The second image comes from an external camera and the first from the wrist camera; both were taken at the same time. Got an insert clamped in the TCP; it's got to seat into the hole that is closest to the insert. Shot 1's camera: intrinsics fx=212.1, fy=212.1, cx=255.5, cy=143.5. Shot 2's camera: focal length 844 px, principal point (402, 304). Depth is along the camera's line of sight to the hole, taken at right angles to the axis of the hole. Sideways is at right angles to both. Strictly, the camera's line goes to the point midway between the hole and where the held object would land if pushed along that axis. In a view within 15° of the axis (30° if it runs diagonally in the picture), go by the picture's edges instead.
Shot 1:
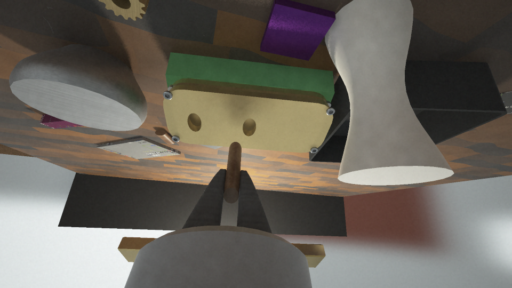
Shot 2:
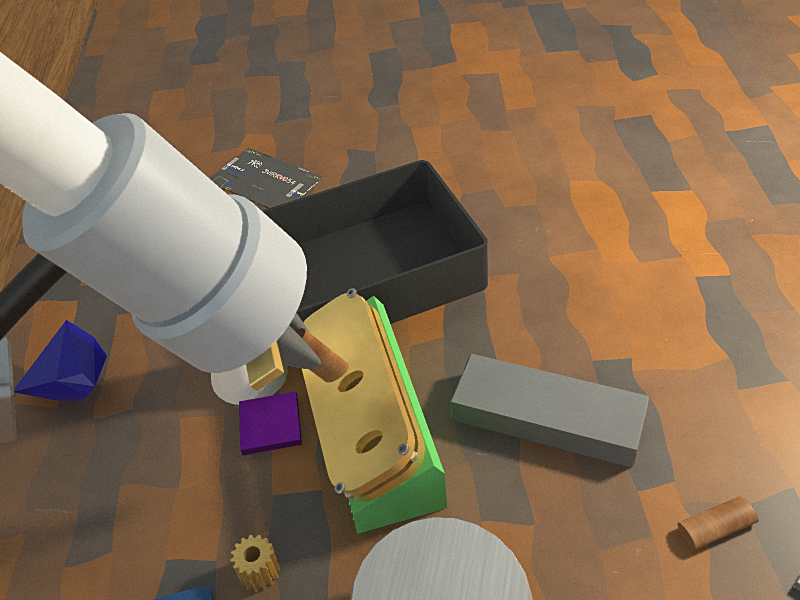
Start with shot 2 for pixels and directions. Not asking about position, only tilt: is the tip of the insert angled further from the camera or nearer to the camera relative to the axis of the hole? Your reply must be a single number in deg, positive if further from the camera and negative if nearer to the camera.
0.0

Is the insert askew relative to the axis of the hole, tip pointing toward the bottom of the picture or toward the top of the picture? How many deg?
0.0°

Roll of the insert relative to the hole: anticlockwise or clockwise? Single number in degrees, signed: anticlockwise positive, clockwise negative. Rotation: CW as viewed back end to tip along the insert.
0.6

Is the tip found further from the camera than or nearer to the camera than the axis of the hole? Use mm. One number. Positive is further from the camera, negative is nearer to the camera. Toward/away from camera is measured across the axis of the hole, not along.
-11
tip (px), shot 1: (235, 150)
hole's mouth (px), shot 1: (249, 127)
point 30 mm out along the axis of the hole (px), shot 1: (248, 153)
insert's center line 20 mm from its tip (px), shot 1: (233, 170)
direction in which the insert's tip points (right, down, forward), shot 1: [-0.01, -0.68, 0.73]
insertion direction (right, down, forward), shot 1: [-0.01, -0.68, 0.73]
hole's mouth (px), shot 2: (350, 381)
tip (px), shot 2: (336, 372)
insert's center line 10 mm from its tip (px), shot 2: (326, 364)
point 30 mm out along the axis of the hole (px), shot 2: (320, 358)
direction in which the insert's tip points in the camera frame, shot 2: [0.52, 0.49, 0.70]
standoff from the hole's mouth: 23 mm
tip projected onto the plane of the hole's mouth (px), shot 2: (360, 390)
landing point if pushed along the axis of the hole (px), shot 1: (237, 130)
